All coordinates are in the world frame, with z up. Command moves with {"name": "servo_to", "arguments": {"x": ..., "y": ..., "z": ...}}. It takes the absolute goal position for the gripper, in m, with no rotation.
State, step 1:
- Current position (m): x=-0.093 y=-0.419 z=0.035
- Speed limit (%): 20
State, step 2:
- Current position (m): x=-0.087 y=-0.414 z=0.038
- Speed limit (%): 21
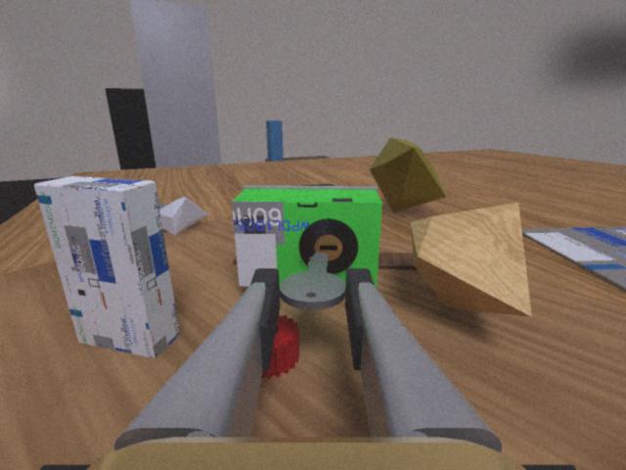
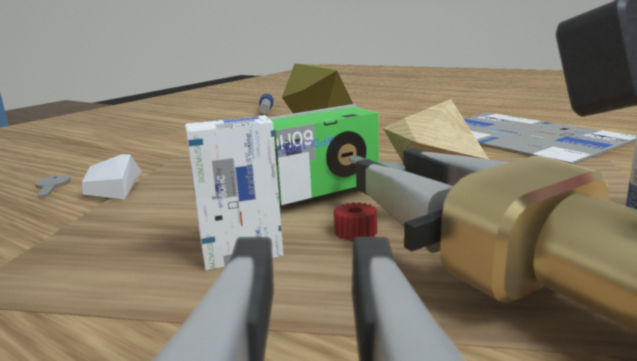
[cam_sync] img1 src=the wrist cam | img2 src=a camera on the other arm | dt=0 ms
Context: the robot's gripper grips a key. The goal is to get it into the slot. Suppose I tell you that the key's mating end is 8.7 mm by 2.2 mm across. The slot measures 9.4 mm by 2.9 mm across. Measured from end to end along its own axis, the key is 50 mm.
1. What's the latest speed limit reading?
21%

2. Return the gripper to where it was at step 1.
{"name": "servo_to", "arguments": {"x": -0.093, "y": -0.419, "z": 0.035}}
